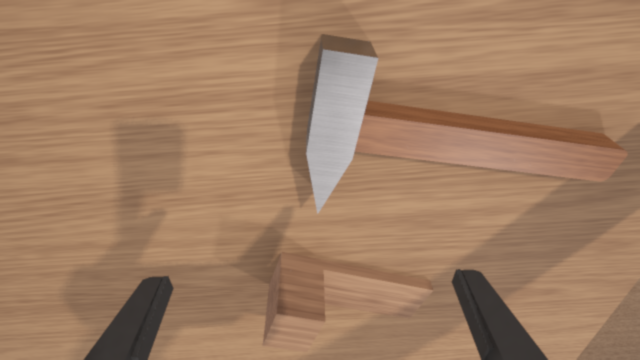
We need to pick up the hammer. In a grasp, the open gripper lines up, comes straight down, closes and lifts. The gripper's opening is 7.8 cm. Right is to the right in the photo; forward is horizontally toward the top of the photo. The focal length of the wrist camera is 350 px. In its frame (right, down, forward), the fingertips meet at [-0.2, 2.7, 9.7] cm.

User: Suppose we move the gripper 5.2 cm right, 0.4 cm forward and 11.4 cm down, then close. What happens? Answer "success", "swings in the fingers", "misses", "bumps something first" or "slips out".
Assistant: bumps something first

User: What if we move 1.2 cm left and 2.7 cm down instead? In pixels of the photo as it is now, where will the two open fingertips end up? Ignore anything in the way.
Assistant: [161, 214] and [392, 209]

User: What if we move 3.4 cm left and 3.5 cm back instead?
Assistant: [96, 348] and [328, 342]
